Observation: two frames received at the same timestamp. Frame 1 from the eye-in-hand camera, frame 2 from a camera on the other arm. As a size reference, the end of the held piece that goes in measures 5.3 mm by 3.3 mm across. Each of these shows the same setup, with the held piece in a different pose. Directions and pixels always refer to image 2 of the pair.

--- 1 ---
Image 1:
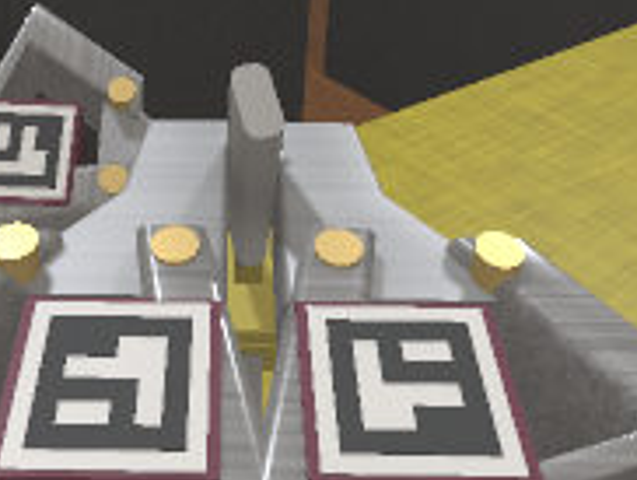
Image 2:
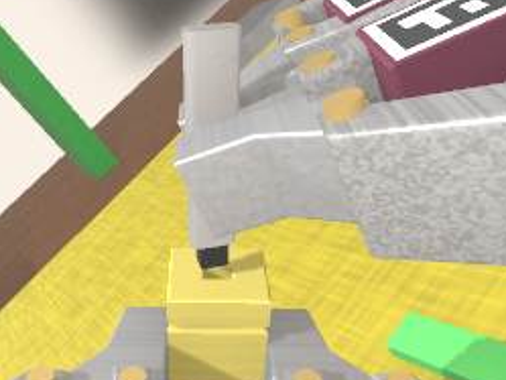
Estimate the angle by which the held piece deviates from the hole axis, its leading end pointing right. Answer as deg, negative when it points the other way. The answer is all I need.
+1

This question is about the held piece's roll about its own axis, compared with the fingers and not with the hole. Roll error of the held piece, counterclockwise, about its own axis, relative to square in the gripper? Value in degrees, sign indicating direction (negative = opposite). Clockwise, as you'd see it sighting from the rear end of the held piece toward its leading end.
+15

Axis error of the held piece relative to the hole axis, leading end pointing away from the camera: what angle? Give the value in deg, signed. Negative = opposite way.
0

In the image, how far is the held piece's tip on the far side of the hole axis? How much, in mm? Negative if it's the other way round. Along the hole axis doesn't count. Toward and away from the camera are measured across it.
-0.5

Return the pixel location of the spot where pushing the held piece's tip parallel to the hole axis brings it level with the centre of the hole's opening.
(212, 273)

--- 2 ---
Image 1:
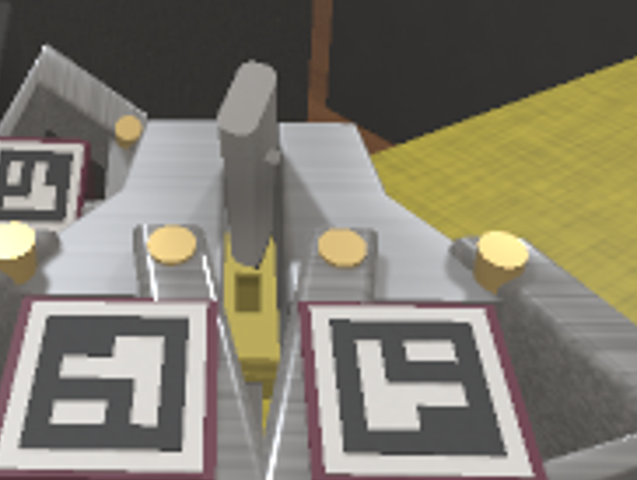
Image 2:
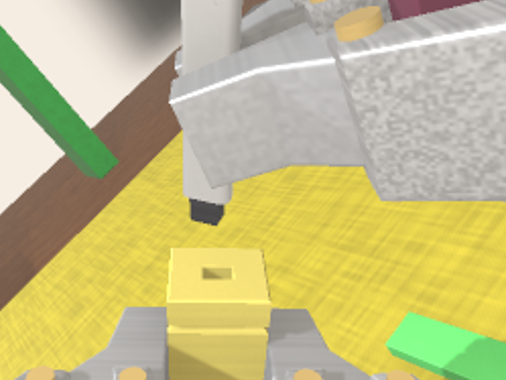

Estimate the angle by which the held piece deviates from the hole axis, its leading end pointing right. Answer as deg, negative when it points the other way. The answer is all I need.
0

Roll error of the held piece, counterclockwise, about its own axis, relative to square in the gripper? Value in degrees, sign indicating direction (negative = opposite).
-21

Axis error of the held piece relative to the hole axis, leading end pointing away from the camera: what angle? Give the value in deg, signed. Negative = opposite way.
+3

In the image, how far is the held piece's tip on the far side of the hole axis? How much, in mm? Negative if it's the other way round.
+0.4

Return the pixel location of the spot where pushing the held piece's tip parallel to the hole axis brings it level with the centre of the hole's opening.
(206, 270)
